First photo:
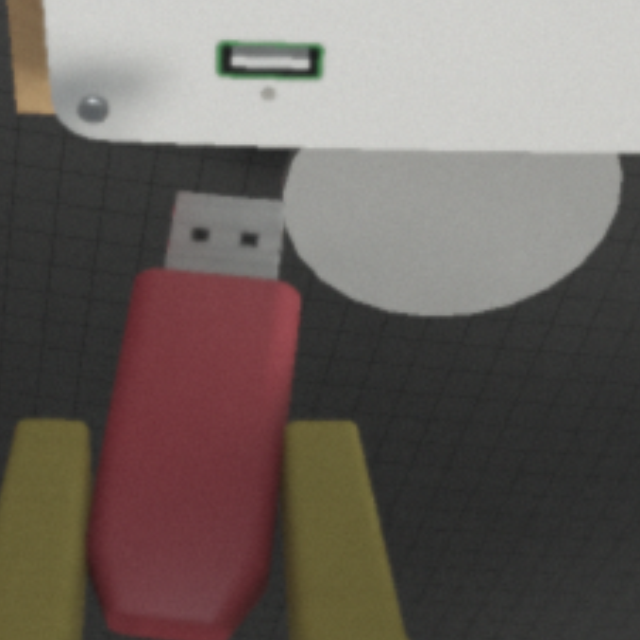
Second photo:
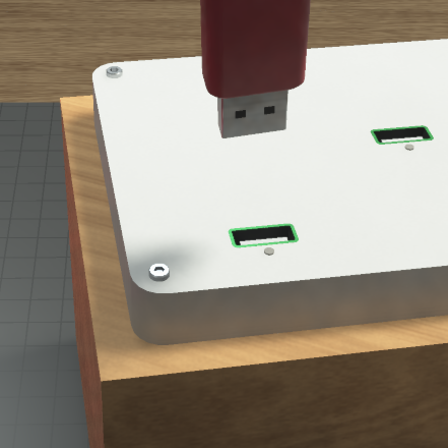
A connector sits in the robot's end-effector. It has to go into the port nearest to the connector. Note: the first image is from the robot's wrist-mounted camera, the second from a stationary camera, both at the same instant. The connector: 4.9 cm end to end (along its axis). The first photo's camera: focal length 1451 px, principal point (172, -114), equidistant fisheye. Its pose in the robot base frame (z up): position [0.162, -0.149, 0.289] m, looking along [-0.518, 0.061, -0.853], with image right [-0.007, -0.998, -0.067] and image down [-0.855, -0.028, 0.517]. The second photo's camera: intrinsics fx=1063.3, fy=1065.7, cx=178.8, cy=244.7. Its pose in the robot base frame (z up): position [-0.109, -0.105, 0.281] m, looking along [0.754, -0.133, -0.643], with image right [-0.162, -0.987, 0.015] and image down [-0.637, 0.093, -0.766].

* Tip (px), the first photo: (230, 207)
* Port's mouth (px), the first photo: (270, 60)
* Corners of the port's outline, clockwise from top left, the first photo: (221, 44), (320, 47), (318, 77), (220, 74)
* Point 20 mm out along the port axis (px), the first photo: (267, 169)
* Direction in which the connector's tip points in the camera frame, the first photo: [0.14, -0.65, 0.75]
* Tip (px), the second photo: (251, 126)
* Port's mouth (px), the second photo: (263, 235)
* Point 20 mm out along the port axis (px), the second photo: (270, 153)
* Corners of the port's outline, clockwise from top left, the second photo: (231, 230), (290, 225), (295, 240), (235, 245)
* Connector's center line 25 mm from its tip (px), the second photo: (254, 17)
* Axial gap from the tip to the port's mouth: 26 mm
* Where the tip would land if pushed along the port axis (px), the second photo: (244, 237)
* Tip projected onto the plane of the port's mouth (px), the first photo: (238, 60)

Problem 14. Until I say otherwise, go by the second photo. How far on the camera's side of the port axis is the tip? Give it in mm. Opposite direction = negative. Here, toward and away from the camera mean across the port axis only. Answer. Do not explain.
+1

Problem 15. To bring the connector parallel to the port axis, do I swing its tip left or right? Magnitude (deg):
Left, 2°

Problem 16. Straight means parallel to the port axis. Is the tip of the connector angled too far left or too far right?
Too far right

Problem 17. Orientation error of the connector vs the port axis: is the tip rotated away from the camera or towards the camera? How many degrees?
Away, 10°

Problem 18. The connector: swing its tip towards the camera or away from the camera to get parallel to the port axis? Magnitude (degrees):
Towards, 10°

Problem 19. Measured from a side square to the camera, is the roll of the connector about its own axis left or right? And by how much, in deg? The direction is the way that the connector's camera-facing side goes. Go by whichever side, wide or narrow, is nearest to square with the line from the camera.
Right, 13°

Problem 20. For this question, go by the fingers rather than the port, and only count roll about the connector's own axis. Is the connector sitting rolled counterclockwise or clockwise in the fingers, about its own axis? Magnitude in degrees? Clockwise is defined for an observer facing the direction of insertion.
Counterclockwise, 1°

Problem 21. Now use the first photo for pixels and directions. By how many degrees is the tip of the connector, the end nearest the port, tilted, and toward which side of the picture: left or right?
4° to the right

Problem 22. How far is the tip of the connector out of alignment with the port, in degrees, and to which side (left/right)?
4 degrees, right
